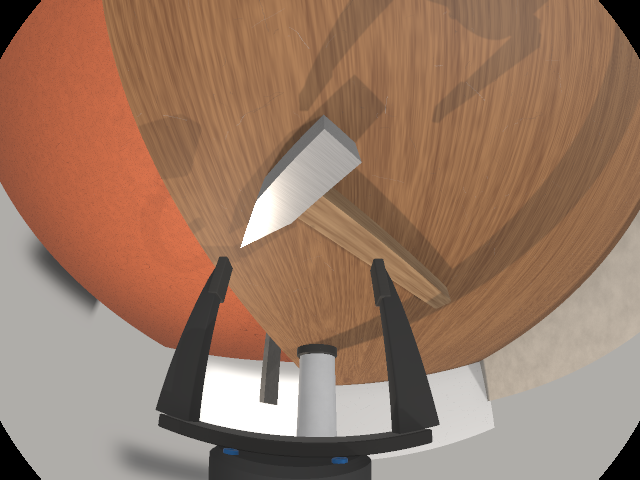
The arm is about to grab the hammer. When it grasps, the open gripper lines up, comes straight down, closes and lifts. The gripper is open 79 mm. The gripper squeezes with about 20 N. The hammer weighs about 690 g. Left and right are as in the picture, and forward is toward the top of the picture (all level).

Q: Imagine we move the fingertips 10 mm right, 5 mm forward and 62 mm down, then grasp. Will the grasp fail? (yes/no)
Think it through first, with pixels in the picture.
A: Open fingertips: [263, 190] and [371, 191]
Their height above the table: 10 mm
Way in: a finger hits the hammer at [253, 213].
Answer: yes

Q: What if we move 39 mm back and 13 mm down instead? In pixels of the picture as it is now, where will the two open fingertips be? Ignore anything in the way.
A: [250, 280] and [359, 282]

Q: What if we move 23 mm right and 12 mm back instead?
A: [273, 275] and [404, 275]

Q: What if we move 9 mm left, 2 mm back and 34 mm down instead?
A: [232, 223] and [349, 224]

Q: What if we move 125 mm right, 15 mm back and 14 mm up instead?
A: [441, 295] and [521, 285]

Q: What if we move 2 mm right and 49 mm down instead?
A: [252, 207] and [364, 208]

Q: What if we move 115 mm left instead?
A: [107, 256] and [180, 261]

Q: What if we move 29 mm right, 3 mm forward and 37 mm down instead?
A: [287, 214] and [405, 216]

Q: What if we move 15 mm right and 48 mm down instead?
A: [269, 208] and [382, 209]
